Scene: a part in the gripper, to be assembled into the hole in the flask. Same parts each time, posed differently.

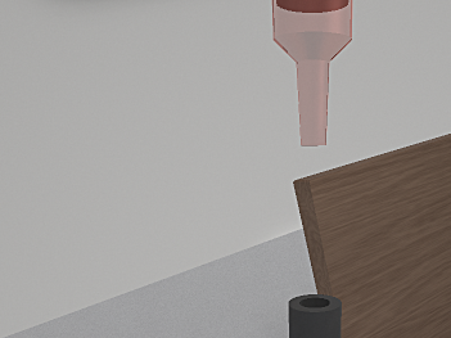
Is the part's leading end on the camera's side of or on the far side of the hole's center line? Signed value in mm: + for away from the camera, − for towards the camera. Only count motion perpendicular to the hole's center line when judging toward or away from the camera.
0.0

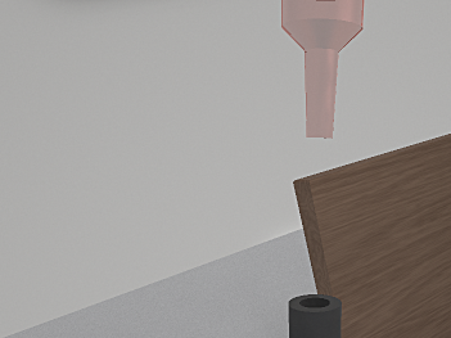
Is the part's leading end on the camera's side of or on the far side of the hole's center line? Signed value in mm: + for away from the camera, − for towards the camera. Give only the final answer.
-1.9

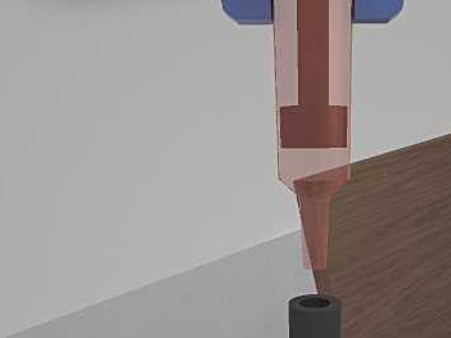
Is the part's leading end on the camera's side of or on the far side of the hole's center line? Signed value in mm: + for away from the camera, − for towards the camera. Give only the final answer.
0.0

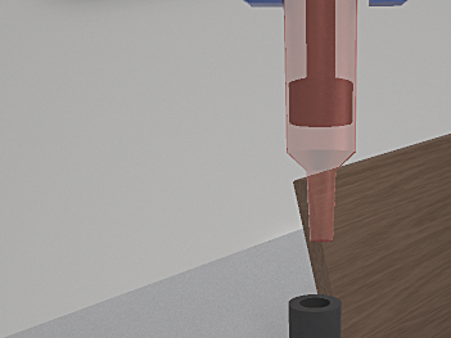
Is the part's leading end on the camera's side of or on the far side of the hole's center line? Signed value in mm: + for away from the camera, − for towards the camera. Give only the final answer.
+3.0

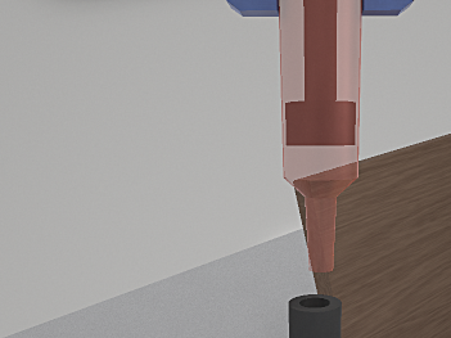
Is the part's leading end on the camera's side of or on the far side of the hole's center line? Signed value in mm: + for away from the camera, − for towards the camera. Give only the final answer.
-3.0

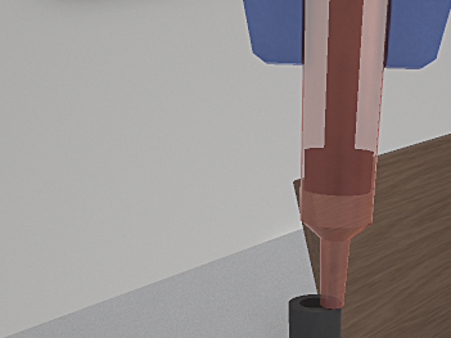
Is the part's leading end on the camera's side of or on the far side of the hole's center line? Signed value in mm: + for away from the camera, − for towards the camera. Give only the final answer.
-1.6

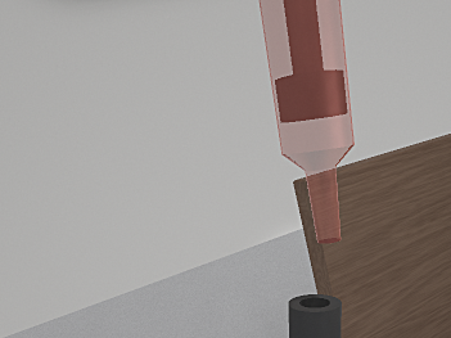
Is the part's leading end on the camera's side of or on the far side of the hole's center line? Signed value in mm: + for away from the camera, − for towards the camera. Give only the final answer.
+0.1

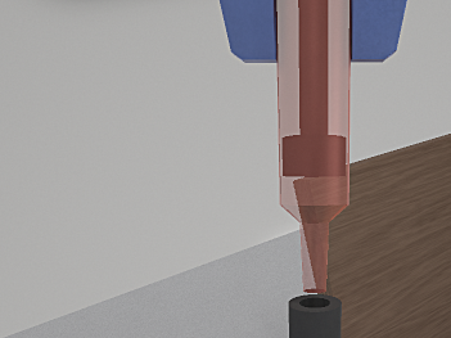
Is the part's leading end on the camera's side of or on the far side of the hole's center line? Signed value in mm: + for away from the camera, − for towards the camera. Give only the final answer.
0.0
